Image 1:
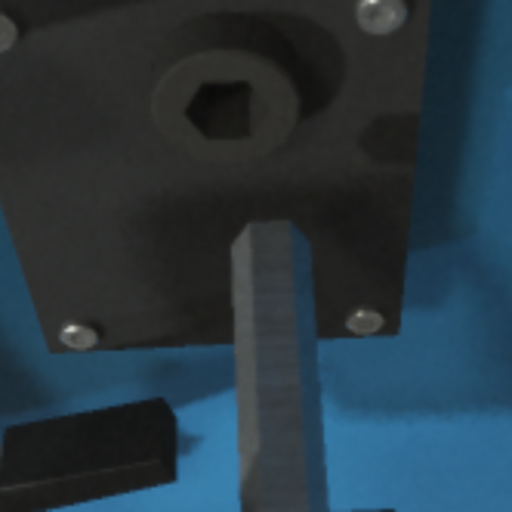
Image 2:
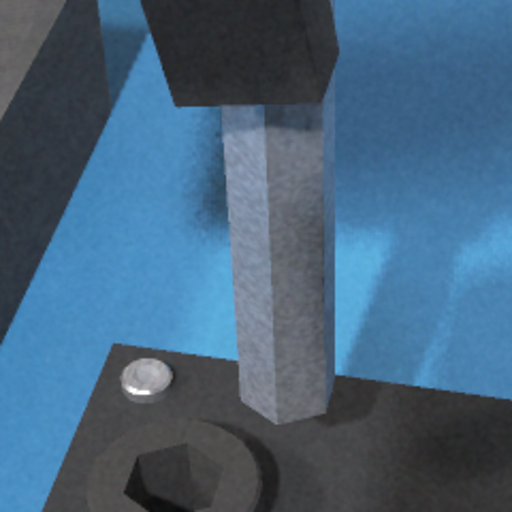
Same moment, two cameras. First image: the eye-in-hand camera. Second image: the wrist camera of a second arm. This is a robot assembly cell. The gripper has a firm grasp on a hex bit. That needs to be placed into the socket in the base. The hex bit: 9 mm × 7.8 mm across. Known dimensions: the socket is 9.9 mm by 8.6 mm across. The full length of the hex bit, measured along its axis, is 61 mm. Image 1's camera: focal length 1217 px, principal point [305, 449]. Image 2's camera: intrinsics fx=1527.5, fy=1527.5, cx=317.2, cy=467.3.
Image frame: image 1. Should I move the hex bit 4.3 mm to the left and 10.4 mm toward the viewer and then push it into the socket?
Yes. It's already straight, so go ahead.
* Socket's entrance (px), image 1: [227, 111]
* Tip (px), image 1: [270, 240]
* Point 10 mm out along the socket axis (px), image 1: [229, 178]
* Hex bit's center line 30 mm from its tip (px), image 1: [282, 466]
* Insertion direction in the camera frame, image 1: [-0.06, -0.86, 0.51]
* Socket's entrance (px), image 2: [173, 480]
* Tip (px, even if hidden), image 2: [288, 393]
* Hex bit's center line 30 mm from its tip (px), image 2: [279, 121]
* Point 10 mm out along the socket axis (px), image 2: [165, 408]
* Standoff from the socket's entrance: 9.9 mm
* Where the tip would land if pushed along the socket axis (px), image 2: [290, 465]
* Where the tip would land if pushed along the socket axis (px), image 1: [267, 175]
